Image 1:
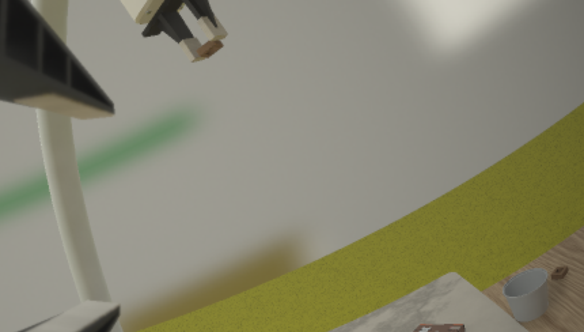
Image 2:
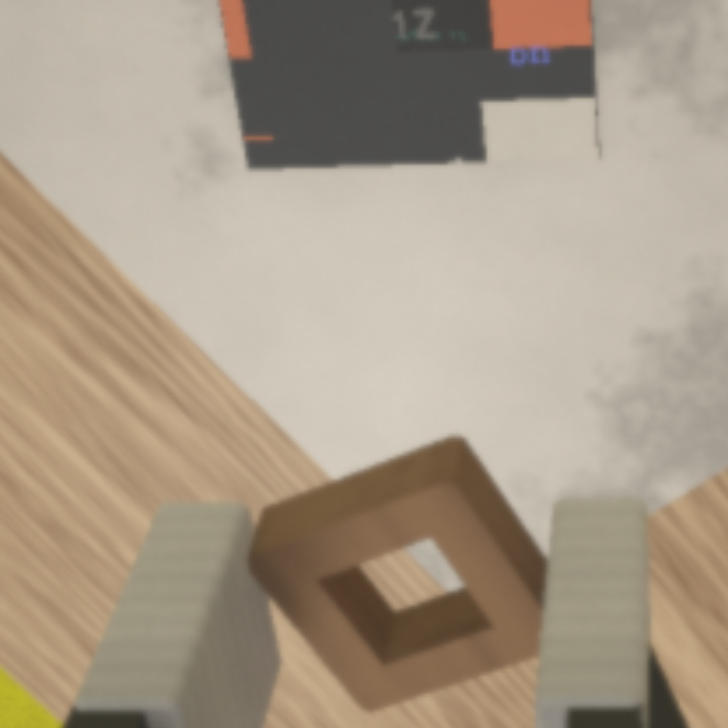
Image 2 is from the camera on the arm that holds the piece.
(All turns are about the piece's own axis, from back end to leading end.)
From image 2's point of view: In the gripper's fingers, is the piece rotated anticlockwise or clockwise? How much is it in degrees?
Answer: 24° anticlockwise
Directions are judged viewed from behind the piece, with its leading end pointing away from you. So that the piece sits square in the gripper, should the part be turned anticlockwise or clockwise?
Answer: clockwise
